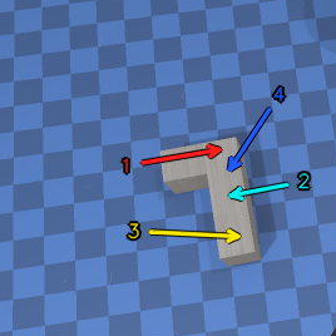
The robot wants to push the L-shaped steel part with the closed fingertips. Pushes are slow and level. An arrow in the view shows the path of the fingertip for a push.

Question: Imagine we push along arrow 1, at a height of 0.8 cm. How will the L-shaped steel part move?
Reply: It slides, and turns clockwise by about 30° (seen from above).

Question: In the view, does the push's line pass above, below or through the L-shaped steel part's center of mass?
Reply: Above it

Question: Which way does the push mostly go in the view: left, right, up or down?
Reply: right

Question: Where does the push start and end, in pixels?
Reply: From [143, 162] to [219, 149]
